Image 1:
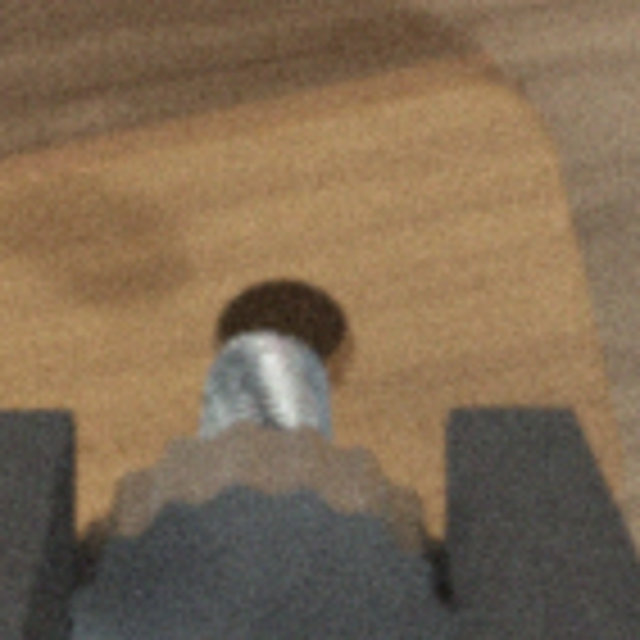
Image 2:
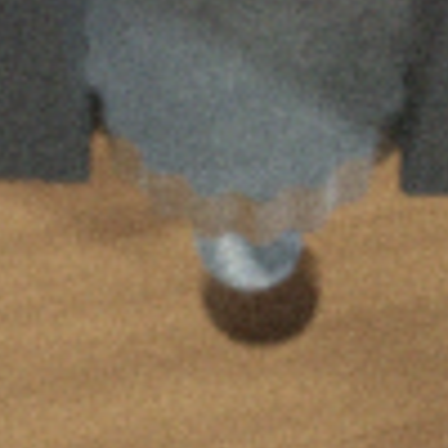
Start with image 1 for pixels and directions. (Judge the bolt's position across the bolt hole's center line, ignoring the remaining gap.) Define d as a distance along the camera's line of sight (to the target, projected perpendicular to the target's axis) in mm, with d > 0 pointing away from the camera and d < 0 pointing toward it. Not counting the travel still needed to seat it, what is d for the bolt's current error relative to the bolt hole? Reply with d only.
-0.7

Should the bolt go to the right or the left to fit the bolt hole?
It should go to the right.
